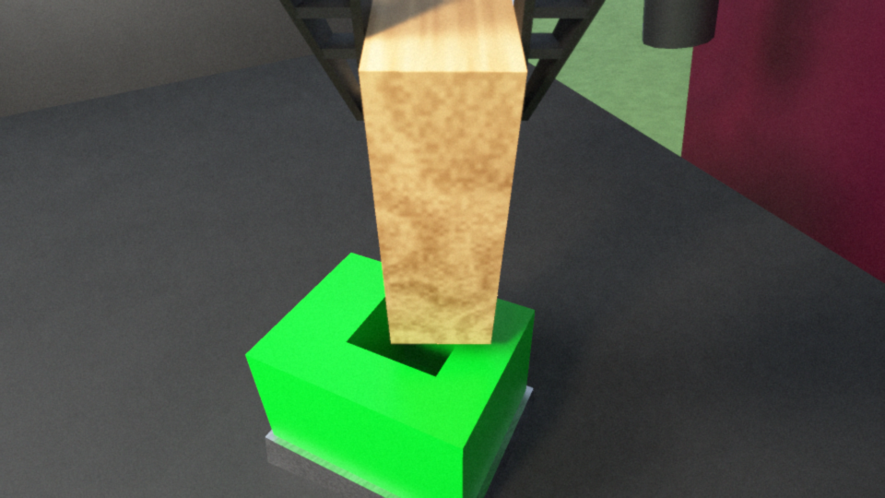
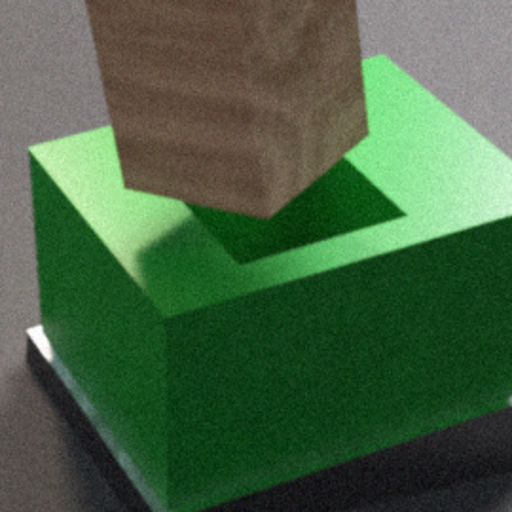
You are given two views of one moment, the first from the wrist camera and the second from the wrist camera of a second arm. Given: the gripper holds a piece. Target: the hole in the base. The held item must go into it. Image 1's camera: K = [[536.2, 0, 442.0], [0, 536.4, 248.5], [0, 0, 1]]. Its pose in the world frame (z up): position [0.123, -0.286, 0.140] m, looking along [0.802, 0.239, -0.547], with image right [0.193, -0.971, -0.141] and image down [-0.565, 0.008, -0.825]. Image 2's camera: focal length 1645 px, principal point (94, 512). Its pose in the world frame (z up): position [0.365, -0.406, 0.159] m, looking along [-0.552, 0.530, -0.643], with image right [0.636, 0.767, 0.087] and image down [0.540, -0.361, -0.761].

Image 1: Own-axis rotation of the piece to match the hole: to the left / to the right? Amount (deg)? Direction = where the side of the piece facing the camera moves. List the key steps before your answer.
Across its leading end, its midline runs from (393, 303) to (487, 303)
Matched to the hole, that would run from (400, 286) to (483, 321)
So it's rolled about 27° to the right
=> 27° left
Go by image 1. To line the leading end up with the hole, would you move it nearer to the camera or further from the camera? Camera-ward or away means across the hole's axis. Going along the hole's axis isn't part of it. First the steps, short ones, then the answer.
Image 1: leading end at (440, 303), hole at (414, 324)
Image 2: leading end at (246, 162), hole at (279, 193)
Let g be the gap along the axis, d the offset away from image 1's camera, and s the offset to the right in image 1
s ≈ 7.2 mm
In image 1 it looks 4.9 mm out along the axis: 0.71 g + 0.71 d - 0.02 s = 4.9
In image 2 it looks 4.1 mm out along the axis: 0.84 g - 0.27 d - 0.46 s = 4.1
Solving: g = 8.4 mm, d = -1.3 mm
=> Further
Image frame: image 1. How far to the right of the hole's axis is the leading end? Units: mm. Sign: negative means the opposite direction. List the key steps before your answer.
Leading end at (440, 303), hole at (414, 324)
Gap along the axis ≈ 8.4 mm
Pushed straight in, it lands at (441, 326)
Its miss has a component of 26.7 px to the right
Scale that way ≈ 3.71 px/mm
Offset = 26.7 / 3.71 = 7.2 mm
=> 7.2
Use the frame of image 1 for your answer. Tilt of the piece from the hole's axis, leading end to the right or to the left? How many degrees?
1° left
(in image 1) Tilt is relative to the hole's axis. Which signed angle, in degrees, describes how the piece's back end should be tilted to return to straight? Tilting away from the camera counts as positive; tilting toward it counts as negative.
+11°
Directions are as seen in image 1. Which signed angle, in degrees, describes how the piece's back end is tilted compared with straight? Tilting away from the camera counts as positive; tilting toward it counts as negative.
-11°
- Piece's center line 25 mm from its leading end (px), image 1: (441, 237)
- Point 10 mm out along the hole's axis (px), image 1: (412, 297)
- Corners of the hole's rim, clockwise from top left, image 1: (397, 282), (479, 308), (435, 377), (345, 342)
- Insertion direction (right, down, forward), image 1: [0.02, 0.80, 0.60]
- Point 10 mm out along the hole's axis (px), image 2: (281, 131)
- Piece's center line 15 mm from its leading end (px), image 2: (230, 59)
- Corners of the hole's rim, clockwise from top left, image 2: (155, 171), (314, 128), (408, 215), (239, 265)
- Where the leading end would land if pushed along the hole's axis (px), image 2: (244, 214)
